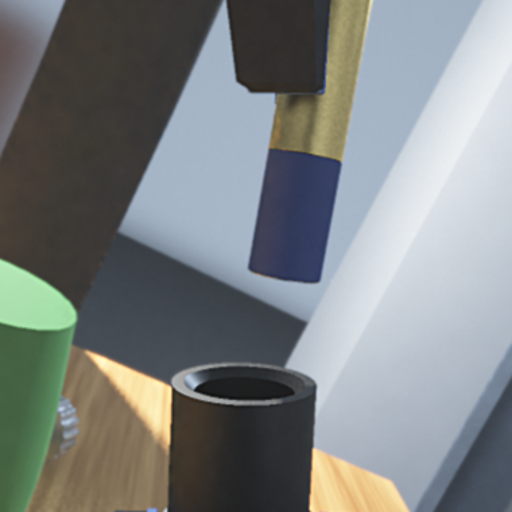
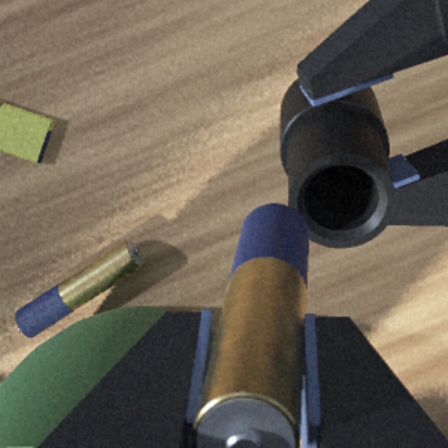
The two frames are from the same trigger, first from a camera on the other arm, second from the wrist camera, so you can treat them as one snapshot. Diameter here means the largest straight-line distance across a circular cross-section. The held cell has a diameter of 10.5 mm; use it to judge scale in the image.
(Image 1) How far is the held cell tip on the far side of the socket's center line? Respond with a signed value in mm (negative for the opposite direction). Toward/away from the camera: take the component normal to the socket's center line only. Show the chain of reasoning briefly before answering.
Image 1: tip at (283, 277), socket at (245, 381)
Image 2: tip at (275, 234), socket at (342, 202)
Let g be the gap along the axis, d the offset away from image 1's camera, and s the offset to the right in image 1
s ≈ 4.5 mm
In image 1 it looks 14.7 mm out along the axis: 0.96 g + 0.28 d - 0.01 s = 14.7
In image 2 it looks -10.8 mm across the axis (right is positive): -0.99 d - 0.1 s = -10.8
Solving: g = 12.3 mm, d = 10.5 mm
=> 10.5

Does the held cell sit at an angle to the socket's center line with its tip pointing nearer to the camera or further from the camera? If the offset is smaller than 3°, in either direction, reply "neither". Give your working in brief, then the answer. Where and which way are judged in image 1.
Tip at (283, 277)
30 mm back along its center line: (321, 63)
If it were straight, that would be at (294, 58)
The difference has a component of 1.0 px further from the camera
At about 1.42 px/mm, that's 1.0 / 1.42 = 0.7 mm
Its back end leans asin(0.7 / 30) = 1° that way, so its tip points nearer to the camera
=> neither

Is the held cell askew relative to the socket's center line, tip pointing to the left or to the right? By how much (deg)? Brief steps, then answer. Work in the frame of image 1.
Tip at (283, 277)
30 mm back along its center line: (321, 63)
If it were straight, that would be at (294, 58)
The difference has a component of 27.5 px to the right
At about 7.33 px/mm, that's 27.5 / 7.33 = 3.8 mm
Its back end leans asin(3.8 / 30) = 7° that way, so its tip points to the left
=> left, 7°
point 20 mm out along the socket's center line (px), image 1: (252, 224)
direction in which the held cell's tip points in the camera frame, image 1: [-0.18, 0.98, 0.08]
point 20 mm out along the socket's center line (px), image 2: (352, 273)
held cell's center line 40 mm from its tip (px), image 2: (249, 414)
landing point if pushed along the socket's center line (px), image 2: (276, 193)
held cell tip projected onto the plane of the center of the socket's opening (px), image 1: (279, 362)
